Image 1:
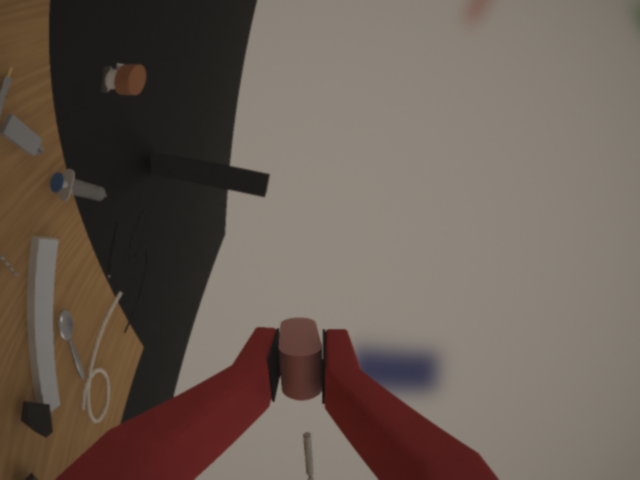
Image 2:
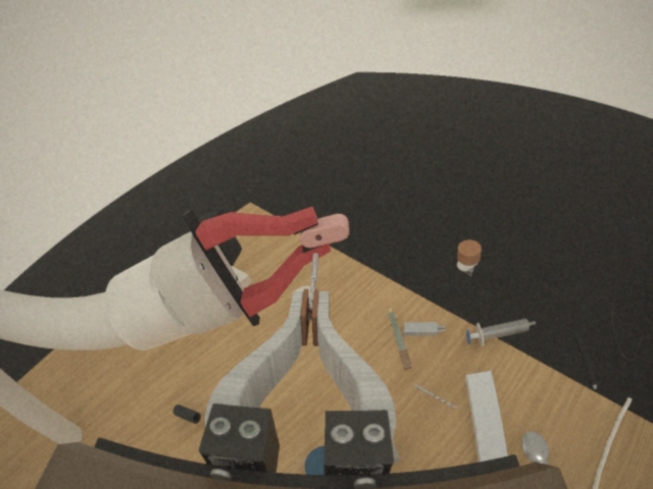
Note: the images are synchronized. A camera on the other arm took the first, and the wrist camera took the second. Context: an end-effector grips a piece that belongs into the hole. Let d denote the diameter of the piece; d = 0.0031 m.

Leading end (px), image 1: [307, 434]
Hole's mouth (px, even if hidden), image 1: [301, 382]
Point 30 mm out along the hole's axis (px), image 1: [304, 444]
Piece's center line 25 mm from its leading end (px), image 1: [309, 472]
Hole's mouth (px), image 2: [318, 237]
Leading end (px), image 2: [315, 255]
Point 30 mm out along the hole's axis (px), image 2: [315, 261]
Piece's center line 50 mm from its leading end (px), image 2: [311, 308]
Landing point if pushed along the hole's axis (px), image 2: [318, 236]
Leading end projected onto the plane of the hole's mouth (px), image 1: [305, 381]
